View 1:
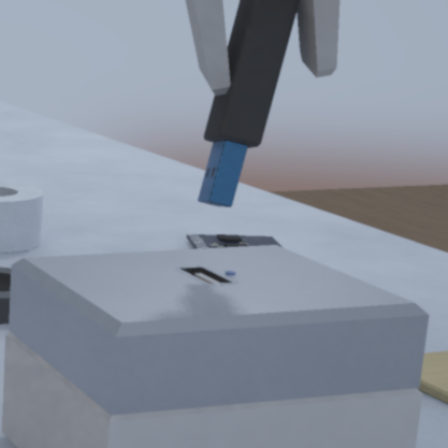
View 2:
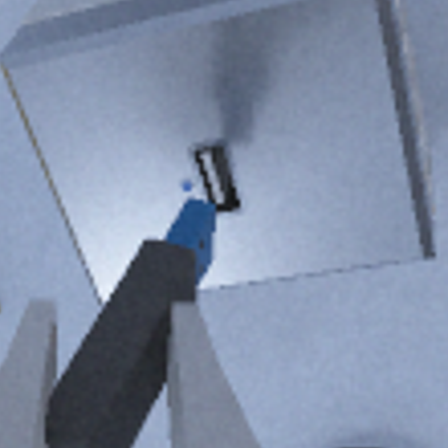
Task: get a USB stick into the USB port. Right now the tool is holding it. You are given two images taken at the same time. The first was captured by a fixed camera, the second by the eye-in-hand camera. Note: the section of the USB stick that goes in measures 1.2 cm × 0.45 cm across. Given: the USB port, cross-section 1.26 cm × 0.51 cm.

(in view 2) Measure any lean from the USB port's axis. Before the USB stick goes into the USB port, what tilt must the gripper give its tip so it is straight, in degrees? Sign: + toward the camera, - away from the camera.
-13°
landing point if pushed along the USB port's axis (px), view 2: [213, 182]
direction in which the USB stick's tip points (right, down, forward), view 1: [-0.24, 0.97, 0.10]
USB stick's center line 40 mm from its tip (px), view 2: [90, 426]
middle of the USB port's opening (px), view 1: [205, 275]
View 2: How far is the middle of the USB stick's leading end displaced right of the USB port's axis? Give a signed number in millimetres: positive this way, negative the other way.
-0.5
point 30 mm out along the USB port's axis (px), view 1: [218, 120]
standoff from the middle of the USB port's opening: 13.9 mm
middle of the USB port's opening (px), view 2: [217, 180]
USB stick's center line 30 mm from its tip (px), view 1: [255, 50]
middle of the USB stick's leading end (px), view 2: [201, 227]
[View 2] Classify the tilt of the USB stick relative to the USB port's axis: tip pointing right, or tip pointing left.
right
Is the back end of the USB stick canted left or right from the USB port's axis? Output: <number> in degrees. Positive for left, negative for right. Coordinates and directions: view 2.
10
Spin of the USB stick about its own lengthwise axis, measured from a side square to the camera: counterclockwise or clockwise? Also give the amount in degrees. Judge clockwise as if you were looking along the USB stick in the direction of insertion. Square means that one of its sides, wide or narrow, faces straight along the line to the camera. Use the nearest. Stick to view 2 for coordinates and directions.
counterclockwise, 20°
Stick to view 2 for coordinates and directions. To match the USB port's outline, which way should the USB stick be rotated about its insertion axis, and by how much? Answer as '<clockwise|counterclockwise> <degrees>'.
counterclockwise 19
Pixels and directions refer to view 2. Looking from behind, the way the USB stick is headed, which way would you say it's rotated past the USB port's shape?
Clockwise.
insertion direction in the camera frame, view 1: [-0.02, 0.96, 0.28]
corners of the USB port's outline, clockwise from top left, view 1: [178, 268], [202, 267], [233, 282], [209, 284]
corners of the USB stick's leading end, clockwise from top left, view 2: [188, 195], [216, 202], [214, 258], [188, 251]
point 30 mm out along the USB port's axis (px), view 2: [189, 286]
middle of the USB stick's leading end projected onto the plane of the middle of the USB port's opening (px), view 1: [208, 274]
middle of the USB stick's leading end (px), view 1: [214, 204]
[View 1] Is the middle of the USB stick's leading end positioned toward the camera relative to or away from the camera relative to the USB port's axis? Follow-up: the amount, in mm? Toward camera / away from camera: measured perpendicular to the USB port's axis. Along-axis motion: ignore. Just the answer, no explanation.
away, 0.6 mm
